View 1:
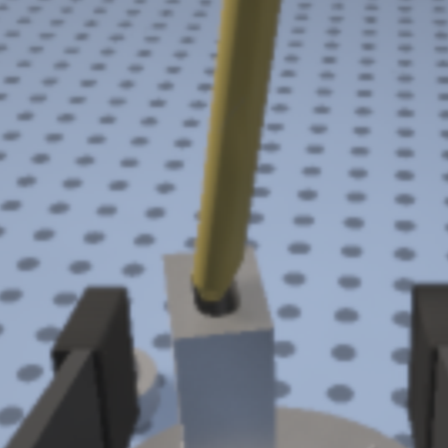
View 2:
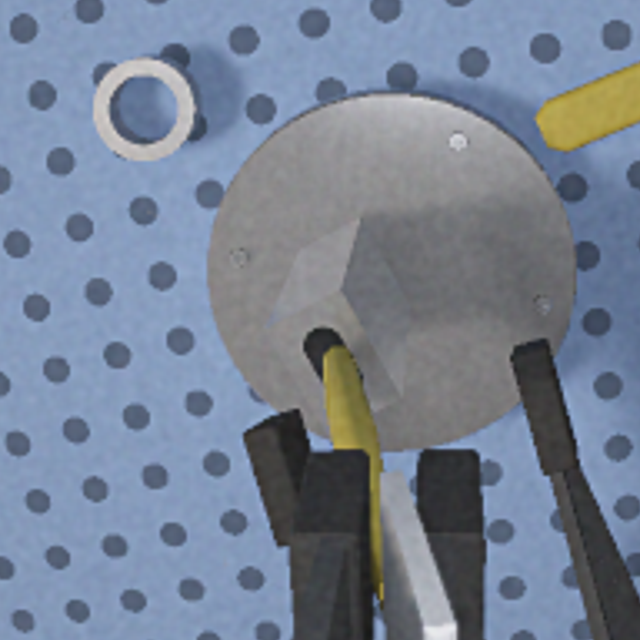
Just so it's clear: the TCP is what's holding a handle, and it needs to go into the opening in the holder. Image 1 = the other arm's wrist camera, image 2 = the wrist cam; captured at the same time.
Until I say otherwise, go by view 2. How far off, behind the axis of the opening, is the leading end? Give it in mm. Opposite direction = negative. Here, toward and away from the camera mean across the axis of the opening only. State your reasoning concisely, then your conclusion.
View 2: leading end at x=338, y=376, opening at x=333, y=364
View 1: leading end at x=216, y=288, opening at x=215, y=289
Let g be the gap along the axis, d the offset away from view 2's camera, and s the offset to the right in view 2
s ≈ 1.4 mm
In view 2 it looks 2.1 mm out along the axis: 0.32 g + 0.95 d - 0.01 s = 2.1
In view 1 it looks 0.2 mm out along the axis: 0.81 g - 0.47 d - 0.36 s = 0.2
Solving: g = 1.8 mm, d = 1.6 mm
So: 1.6
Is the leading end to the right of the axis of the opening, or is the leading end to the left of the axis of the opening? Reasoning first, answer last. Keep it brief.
Leading end at x=338, y=376, opening at x=333, y=364
Gap along the axis ≈ 1.8 mm
Pushed straight in, it lands at x=339, y=373
Its miss has a component of 7.5 px to the right
Scale that way ≈ 5.34 px/mm
Offset = 7.5 / 5.34 = 1.4 mm
So: Right
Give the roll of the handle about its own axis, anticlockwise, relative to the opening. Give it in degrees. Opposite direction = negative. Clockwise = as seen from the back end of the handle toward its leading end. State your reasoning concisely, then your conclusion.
Across its leading end, its midline runs from x=329, y=377 to x=347, y=376
Matched to the opening, that would run from x=330, y=381 to x=346, y=372
So it's rolled about 27° clockwise
So: -27
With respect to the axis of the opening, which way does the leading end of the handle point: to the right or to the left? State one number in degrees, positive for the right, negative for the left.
-6
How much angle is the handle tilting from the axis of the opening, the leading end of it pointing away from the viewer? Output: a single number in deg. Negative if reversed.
7
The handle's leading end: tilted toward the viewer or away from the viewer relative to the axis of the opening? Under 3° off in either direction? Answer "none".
Away
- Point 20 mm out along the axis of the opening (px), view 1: x=208, y=184
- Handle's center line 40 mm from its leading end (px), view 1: x=246, y=52
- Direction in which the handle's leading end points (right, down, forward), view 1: [-0.15, 0.79, 0.59]
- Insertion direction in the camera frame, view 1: [0.01, 0.78, 0.63]
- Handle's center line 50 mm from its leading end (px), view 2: x=358, y=456
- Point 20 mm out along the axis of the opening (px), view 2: x=324, y=400
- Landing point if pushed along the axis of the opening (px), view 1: x=216, y=297
